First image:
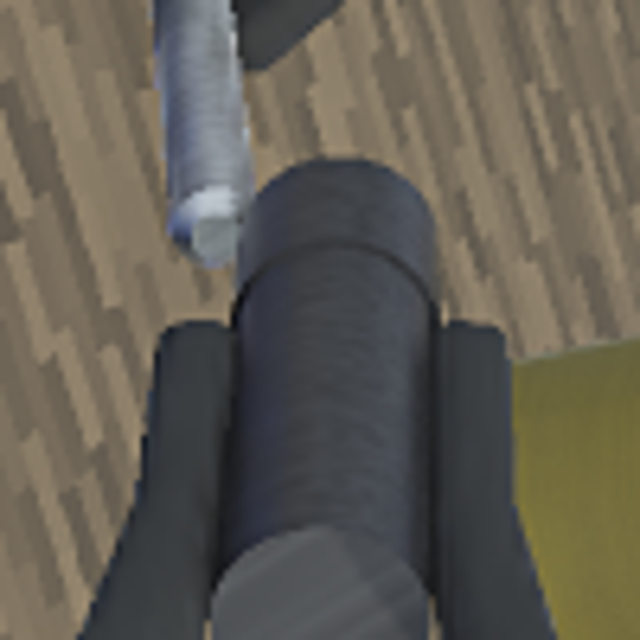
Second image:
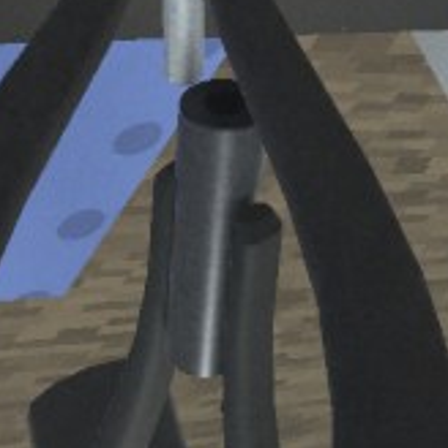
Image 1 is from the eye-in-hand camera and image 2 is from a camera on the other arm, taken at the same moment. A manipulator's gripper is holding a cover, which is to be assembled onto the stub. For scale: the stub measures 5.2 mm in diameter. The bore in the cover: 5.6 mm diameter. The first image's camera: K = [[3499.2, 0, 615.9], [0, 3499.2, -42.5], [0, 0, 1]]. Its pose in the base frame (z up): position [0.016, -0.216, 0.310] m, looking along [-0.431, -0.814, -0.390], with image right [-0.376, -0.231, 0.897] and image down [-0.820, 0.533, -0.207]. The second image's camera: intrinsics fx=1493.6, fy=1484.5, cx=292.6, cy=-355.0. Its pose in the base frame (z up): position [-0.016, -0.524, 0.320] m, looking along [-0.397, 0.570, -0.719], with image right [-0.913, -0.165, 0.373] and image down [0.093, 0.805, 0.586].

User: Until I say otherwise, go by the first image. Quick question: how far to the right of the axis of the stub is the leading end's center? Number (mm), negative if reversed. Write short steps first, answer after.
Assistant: Leading end at [339, 243], stub at [217, 237]
Gap along the axis ≈ 0.7 mm
Pushed straight on, it lands at [338, 237]
Its miss has a component of 119.9 px right
Scale that way ≈ 17.55 px/mm
Offset = 119.9 / 17.55 = 6.8 mm
Answer: 6.8
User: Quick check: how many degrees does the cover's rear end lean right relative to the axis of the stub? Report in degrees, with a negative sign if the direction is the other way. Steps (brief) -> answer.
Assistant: Leading end at [339, 243]
30 mm back along its center line: [325, 526]
If it were straight, that would be at [391, 530]
The difference has a component of 64.7 px left
At about 20.3 px/mm, that's 64.7 / 20.3 = 3.2 mm
Its rear end leans asin(3.2 / 30) = 6° that way, so its leading end points right
Answer: -6
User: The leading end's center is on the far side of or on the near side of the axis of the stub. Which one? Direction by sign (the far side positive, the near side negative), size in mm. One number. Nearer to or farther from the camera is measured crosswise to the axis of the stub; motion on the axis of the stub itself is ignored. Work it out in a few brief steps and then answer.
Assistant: The first image: leading end at [339, 243], stub at [217, 237]
The second image: leading end at [224, 102], stub at [184, 80]
Let g be the gap along the axis, d the offset away from the first image's camera, and s the offset to the right in the first image
s ≈ 6.8 mm
In the first image it looks 1.2 mm out along the axis: 0.48 g + 0.88 d - 0.03 s = 1.2
In the second image it looks 2.9 mm out along the axis: 0.87 g - 0.29 d + 0.39 s = 2.9
Solving: g = 0.7 mm, d = 1.2 mm
Answer: 1.2
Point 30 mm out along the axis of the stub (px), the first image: [250, 525]
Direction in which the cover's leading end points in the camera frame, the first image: [-0.05, -0.39, 0.92]
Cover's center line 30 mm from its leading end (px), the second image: [207, 296]
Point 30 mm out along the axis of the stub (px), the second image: [188, 281]
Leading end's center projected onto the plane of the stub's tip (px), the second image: [224, 97]
